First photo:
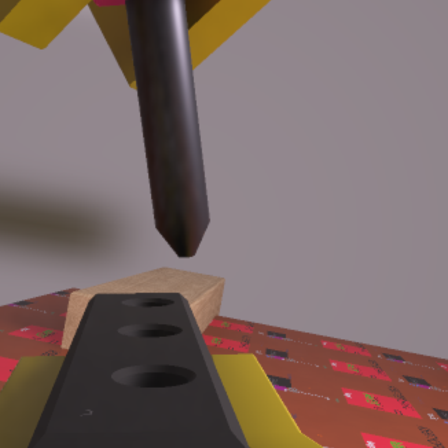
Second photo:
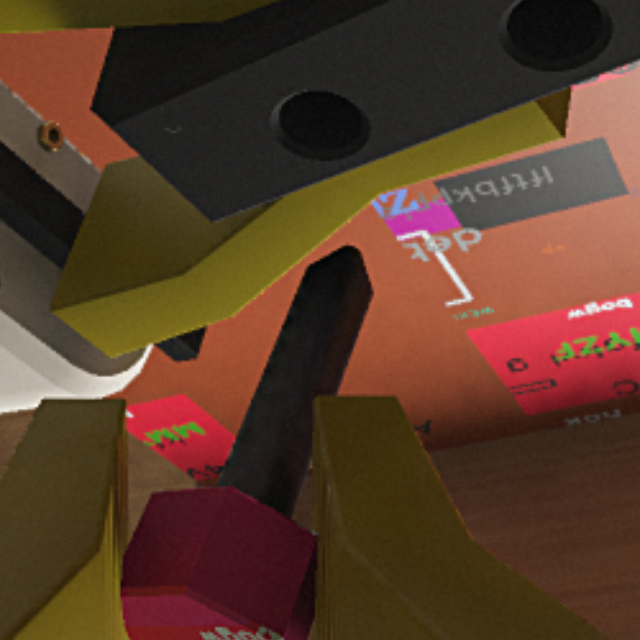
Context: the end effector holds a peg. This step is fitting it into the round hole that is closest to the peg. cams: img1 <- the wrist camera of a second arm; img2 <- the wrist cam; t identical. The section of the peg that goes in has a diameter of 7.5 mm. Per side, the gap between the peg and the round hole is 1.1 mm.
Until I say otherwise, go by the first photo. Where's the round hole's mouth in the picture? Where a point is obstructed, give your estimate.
x=153, y=375

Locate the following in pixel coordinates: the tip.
x=186, y=255

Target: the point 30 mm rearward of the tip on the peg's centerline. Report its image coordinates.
x=158, y=29

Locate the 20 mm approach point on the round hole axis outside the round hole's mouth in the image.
x=153, y=226

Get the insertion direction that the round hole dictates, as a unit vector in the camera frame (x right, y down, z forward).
[0.00, 1.00, 0.06]

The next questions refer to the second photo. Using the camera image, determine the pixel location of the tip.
x=350, y=252

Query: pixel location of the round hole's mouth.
x=320, y=126

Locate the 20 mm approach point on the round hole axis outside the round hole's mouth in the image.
x=300, y=267

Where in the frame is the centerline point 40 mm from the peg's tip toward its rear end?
x=217, y=595

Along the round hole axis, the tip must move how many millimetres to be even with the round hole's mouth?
15.9 mm

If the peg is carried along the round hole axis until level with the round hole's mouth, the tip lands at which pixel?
x=362, y=143

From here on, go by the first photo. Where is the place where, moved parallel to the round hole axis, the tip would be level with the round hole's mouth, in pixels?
x=186, y=369

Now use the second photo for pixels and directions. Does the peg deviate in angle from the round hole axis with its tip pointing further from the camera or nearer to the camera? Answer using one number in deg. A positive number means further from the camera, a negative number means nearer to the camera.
0

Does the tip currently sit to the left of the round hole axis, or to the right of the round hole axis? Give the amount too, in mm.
right, 5.0 mm

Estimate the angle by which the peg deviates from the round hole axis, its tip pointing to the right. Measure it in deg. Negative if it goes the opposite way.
12

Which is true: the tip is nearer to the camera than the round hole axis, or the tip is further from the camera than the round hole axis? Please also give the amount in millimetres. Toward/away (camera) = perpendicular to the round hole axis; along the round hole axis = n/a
further, 1.8 mm

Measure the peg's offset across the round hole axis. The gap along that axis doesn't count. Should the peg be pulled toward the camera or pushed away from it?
pulled
